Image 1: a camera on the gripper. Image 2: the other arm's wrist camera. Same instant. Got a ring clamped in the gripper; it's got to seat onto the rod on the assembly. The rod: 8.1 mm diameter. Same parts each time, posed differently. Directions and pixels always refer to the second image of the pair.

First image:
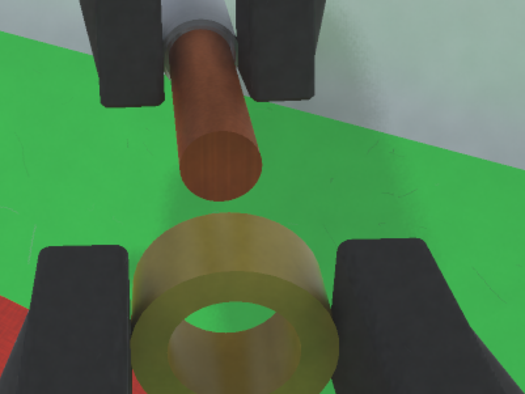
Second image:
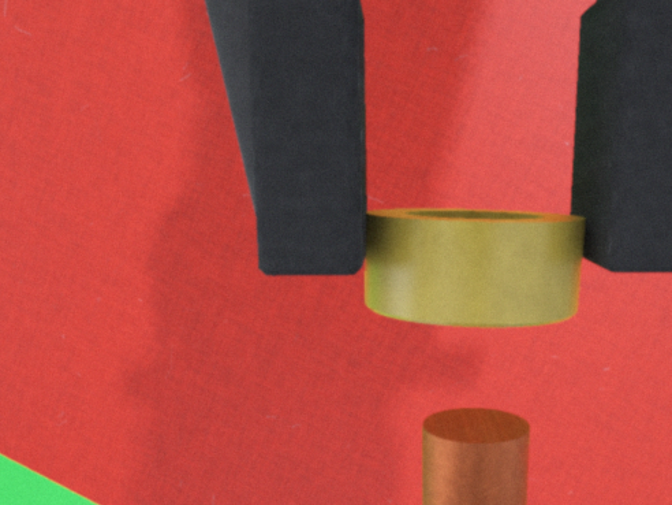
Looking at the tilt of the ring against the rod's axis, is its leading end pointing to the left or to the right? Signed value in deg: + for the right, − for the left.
-2
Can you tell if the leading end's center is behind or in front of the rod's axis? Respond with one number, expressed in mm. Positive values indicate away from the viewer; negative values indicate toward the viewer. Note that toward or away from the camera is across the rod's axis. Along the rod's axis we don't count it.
8.1
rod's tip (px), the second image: (475, 424)
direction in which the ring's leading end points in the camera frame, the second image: [-0.02, 0.96, 0.26]

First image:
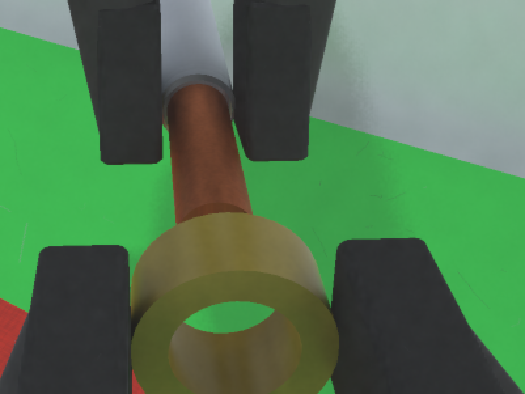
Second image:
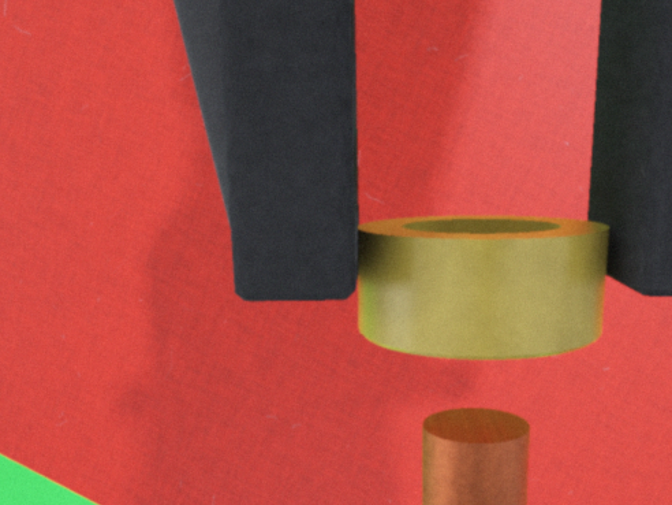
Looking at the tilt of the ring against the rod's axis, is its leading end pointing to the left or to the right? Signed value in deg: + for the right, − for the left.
0
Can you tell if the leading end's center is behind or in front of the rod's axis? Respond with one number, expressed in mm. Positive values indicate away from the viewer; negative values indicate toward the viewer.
0.0
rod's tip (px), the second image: (475, 424)
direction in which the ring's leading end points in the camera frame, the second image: [0.01, 0.96, 0.28]

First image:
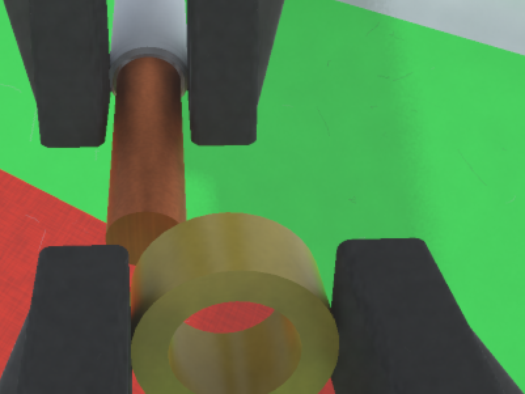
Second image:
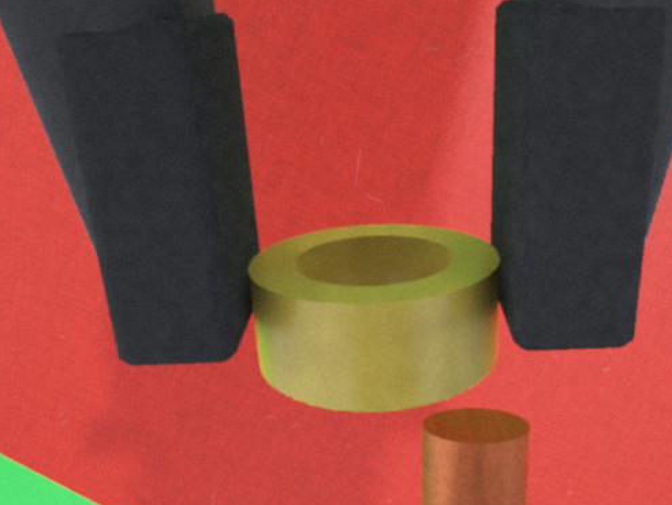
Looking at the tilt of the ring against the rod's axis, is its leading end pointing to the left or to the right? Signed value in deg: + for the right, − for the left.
1
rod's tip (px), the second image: (475, 424)
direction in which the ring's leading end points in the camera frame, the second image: [0.04, 0.89, 0.45]

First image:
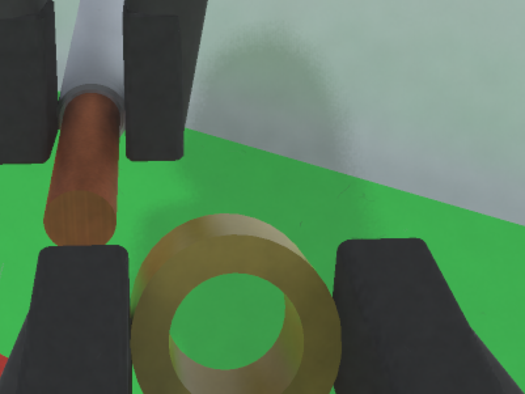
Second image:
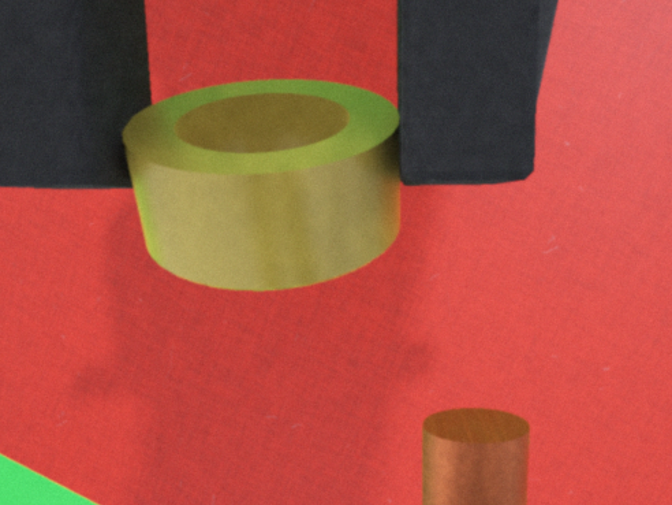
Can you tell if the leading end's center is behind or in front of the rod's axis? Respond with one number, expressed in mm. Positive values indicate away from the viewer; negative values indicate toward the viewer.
-0.7
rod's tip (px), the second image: (475, 424)
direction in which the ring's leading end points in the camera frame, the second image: [0.02, 0.80, 0.60]

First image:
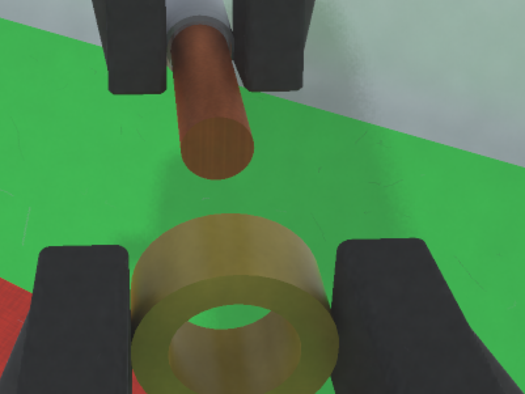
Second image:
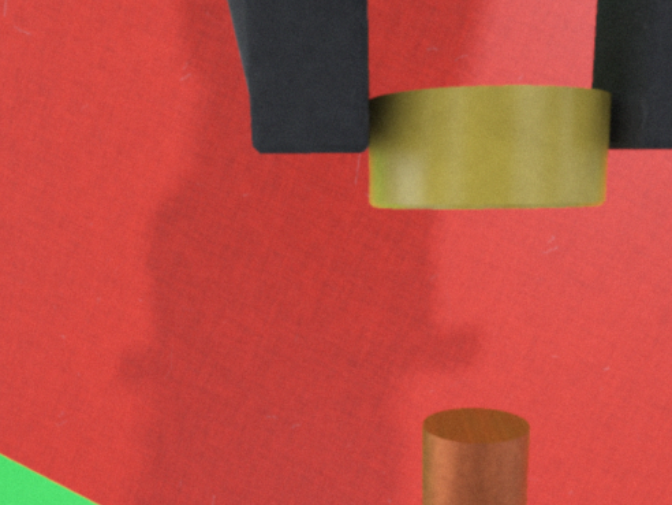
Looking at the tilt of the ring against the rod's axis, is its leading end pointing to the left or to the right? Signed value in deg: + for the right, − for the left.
0
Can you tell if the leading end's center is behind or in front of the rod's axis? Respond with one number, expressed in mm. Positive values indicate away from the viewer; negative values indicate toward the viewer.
4.5
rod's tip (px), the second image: (475, 424)
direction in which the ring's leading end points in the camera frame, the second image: [0.01, 0.97, 0.24]
